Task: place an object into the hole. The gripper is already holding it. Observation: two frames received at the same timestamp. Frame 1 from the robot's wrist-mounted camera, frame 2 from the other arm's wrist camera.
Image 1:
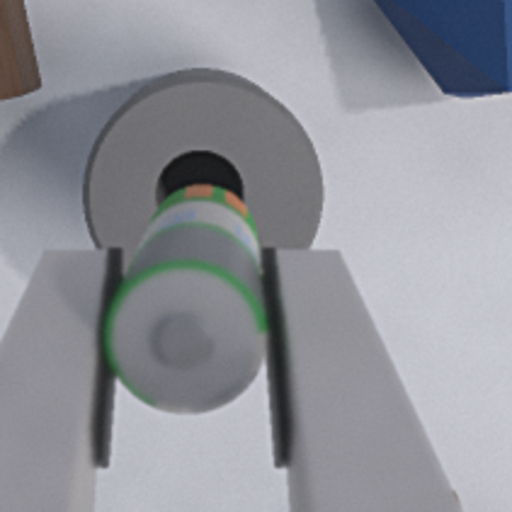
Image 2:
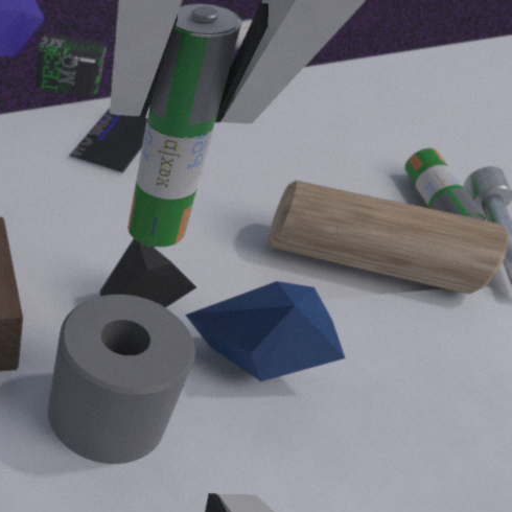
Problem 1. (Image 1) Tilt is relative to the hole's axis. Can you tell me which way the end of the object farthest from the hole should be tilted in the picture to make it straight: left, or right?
Right

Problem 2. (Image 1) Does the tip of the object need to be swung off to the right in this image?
No.

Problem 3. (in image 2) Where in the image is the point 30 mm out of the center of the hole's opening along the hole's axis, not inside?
(147, 259)

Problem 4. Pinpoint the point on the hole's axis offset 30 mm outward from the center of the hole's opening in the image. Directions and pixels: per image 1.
(201, 224)

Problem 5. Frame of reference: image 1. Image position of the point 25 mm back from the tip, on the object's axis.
(195, 279)

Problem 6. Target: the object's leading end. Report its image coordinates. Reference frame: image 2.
(155, 230)

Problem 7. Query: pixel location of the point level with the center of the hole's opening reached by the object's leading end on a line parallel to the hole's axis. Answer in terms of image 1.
(200, 195)

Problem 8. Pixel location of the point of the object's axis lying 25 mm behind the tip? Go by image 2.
(176, 138)

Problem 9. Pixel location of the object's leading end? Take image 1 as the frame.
(202, 238)

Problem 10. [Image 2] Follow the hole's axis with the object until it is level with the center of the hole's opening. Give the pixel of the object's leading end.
(125, 337)

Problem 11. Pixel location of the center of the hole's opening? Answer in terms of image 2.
(125, 337)

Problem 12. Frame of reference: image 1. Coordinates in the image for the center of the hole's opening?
(199, 194)

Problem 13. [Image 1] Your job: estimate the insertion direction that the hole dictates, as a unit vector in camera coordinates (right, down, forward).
[0.00, -0.05, 1.00]

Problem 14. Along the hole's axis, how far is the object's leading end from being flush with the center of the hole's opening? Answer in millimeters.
39.8 mm

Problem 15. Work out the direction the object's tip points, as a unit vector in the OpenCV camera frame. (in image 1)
[0.04, -0.05, 1.00]
